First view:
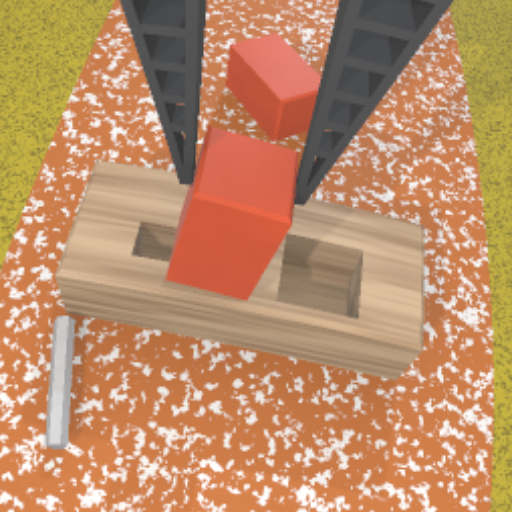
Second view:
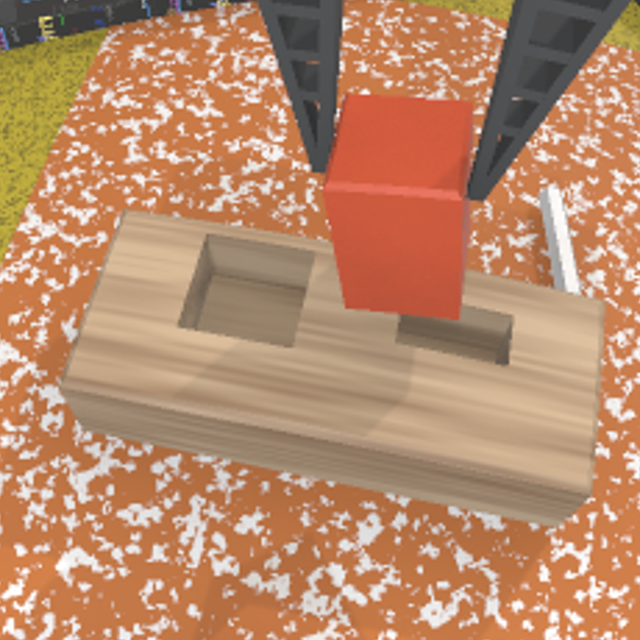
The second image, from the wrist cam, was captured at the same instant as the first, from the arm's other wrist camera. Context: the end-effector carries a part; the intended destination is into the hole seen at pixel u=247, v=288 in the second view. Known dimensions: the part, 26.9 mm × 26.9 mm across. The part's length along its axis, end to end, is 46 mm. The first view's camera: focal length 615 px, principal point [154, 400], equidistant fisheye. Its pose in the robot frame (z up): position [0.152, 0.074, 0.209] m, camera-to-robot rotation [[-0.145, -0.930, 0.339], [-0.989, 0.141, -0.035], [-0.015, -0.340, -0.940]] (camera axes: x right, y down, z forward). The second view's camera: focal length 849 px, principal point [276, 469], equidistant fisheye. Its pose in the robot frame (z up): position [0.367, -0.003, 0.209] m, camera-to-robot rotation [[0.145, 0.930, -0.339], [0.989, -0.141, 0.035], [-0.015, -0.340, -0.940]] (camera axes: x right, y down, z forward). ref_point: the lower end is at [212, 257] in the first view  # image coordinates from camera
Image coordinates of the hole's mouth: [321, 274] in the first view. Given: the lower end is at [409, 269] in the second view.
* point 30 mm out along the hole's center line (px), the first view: [342, 224]
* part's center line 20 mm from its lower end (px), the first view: [226, 223]
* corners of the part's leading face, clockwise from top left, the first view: [182, 219], [252, 238], [242, 298], [169, 279]
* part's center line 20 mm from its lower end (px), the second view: [406, 219]
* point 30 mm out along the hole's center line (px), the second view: [241, 215]
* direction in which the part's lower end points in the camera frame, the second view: [0.17, 0.36, 0.92]
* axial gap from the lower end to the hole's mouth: 8.9 mm
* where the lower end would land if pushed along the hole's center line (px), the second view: [405, 289]
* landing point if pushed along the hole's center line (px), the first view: [210, 271]

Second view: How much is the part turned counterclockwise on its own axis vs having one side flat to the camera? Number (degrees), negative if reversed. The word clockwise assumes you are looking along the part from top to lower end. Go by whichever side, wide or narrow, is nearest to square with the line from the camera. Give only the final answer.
-10.2
